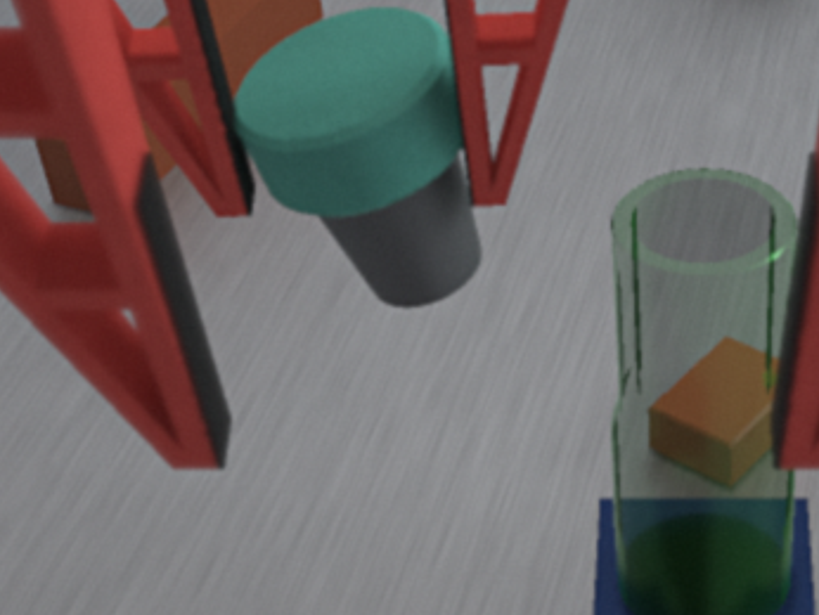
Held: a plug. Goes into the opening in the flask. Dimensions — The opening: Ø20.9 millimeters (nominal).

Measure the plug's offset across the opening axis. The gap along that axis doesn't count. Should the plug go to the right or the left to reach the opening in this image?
The right
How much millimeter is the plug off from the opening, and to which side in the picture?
38.8 mm to the left
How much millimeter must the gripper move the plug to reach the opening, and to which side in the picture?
38.8 mm to the right
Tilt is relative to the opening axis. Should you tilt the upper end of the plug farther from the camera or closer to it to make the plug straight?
farther
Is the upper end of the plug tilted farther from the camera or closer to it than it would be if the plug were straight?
closer
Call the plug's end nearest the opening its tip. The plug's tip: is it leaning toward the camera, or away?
away
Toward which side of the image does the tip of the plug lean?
Right
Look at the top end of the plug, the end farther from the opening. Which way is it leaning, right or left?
Left
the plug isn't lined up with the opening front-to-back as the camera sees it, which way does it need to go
back, away from the camera
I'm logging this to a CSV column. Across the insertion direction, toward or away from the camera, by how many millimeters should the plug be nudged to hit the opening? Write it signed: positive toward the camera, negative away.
-18.2
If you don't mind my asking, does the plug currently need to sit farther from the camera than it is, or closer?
farther
